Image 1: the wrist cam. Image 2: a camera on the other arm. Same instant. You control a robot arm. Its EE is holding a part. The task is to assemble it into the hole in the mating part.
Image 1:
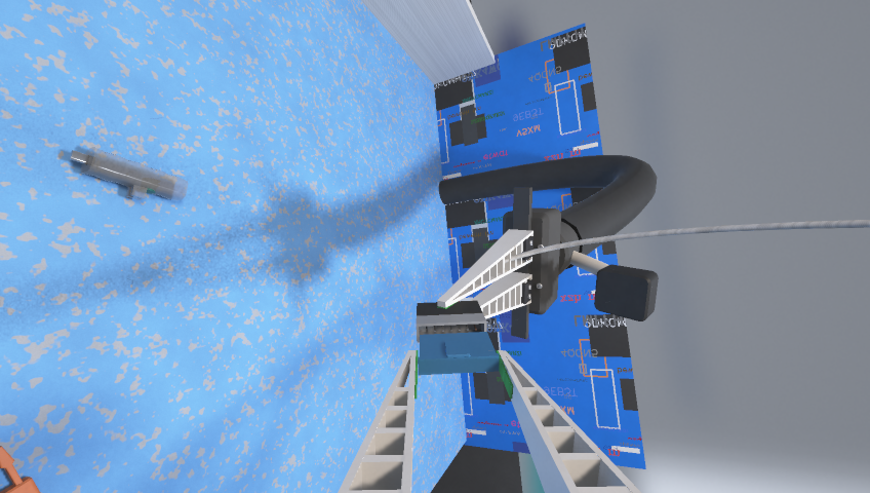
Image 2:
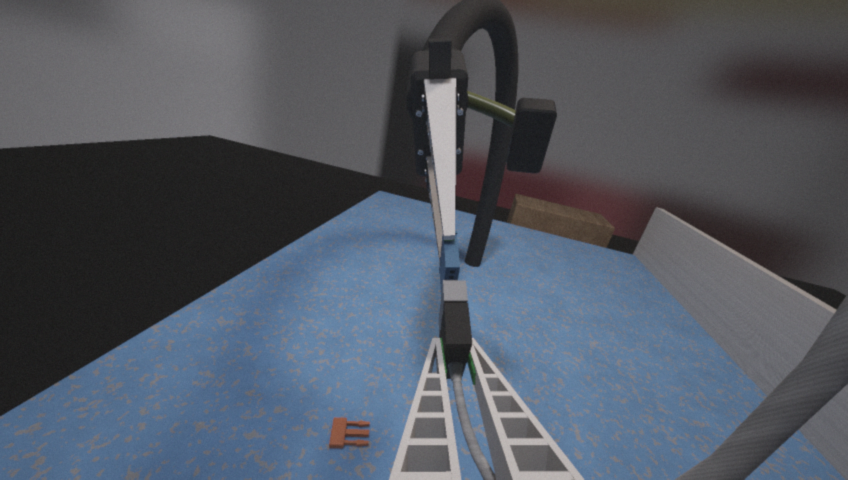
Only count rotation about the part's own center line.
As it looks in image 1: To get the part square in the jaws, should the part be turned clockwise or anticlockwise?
Clockwise
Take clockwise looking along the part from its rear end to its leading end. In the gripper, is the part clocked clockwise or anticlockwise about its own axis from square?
Anticlockwise
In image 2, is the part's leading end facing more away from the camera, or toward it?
Toward
